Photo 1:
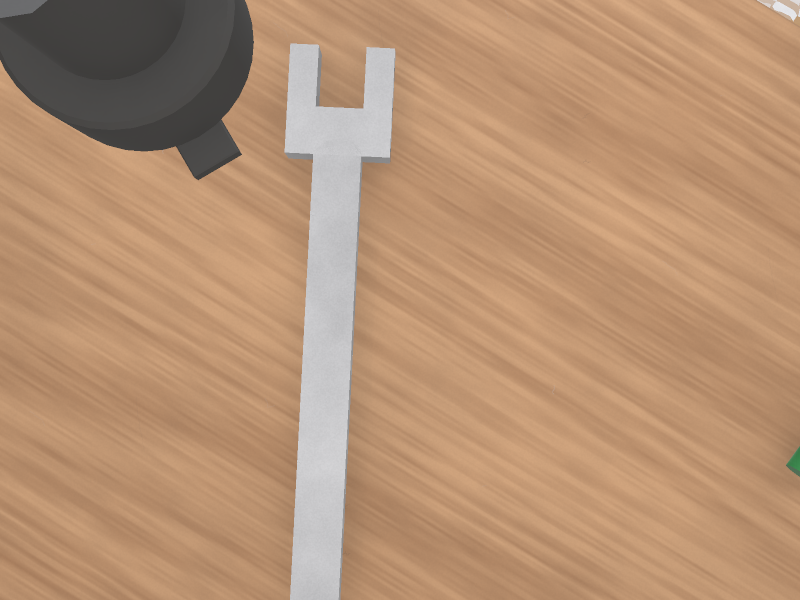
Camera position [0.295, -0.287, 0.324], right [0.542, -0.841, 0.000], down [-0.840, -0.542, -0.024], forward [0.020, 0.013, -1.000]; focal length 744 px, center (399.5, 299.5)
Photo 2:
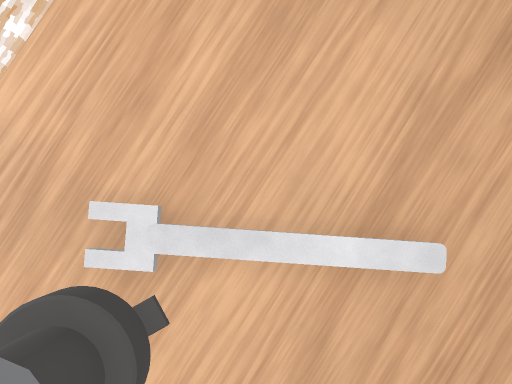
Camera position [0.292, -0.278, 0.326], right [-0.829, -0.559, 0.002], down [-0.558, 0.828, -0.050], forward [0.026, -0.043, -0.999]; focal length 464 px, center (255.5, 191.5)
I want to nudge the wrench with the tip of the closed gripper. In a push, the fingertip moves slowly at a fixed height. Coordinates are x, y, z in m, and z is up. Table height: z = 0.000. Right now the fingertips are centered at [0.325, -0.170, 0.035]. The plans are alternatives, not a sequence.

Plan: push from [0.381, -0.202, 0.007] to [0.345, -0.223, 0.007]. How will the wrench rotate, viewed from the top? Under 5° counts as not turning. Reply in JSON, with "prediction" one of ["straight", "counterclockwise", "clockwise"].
{"prediction": "straight"}

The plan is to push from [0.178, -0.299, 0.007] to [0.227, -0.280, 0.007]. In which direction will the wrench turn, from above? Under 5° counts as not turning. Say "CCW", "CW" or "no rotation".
no rotation

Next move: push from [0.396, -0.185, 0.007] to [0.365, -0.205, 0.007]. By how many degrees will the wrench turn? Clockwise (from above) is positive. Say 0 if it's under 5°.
0

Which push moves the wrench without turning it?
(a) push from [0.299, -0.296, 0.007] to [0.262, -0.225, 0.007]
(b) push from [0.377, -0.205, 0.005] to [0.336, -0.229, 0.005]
(b)

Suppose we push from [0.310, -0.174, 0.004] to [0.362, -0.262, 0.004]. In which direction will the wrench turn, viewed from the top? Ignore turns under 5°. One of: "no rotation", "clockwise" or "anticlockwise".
clockwise

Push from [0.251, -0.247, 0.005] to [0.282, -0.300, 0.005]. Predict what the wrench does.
It slides, and turns counterclockwise by about 25° (seen from above).

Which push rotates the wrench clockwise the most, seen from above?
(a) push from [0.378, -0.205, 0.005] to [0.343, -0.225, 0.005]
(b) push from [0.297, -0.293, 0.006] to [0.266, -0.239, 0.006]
(b)
